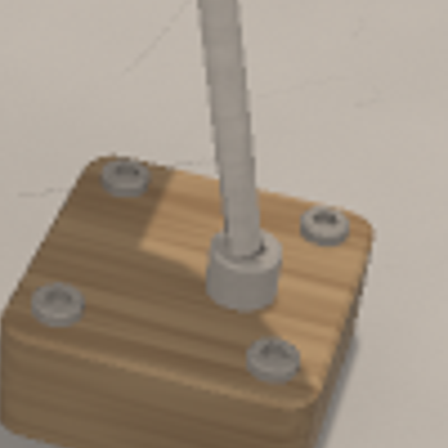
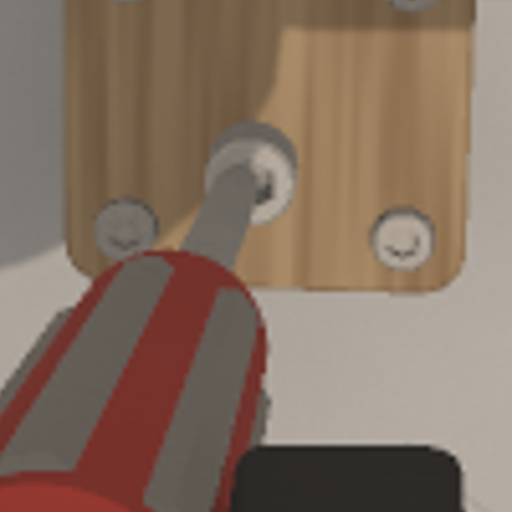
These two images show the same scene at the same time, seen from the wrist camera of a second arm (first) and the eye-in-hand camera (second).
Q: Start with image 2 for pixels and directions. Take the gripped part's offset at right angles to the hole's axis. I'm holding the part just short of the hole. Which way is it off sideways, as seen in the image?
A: Left.
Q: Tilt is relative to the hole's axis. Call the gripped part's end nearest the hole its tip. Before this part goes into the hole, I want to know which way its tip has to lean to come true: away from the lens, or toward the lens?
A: Toward the lens
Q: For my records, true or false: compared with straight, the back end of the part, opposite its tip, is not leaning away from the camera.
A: True
